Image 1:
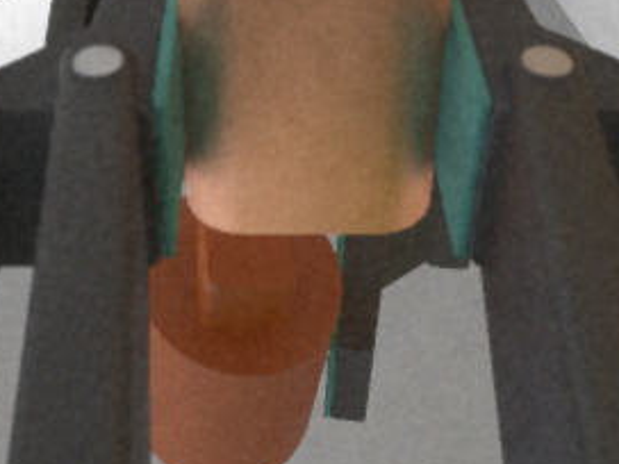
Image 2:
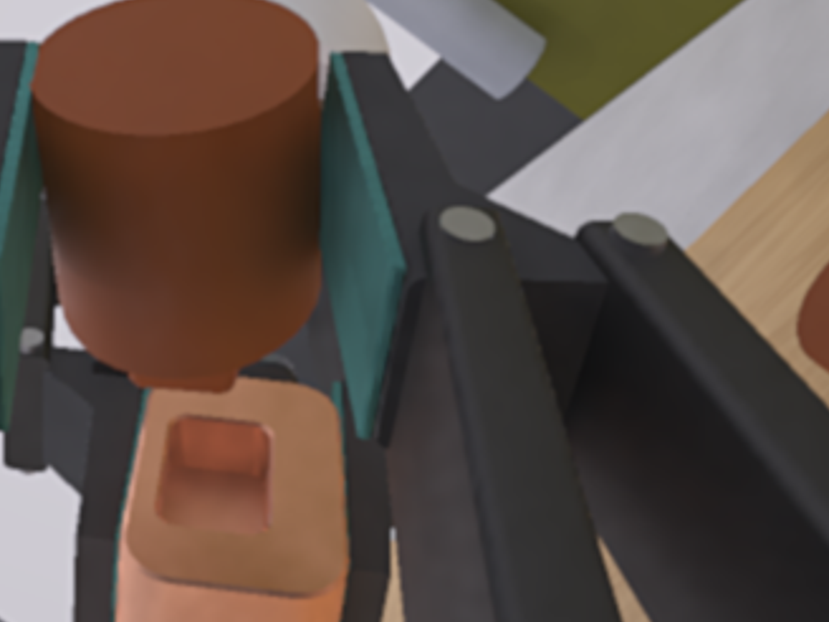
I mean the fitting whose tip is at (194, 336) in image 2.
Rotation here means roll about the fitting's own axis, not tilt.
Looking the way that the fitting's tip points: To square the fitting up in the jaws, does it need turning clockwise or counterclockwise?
Counterclockwise
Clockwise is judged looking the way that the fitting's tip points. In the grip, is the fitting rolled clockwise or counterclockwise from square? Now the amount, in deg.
Clockwise, 12 deg
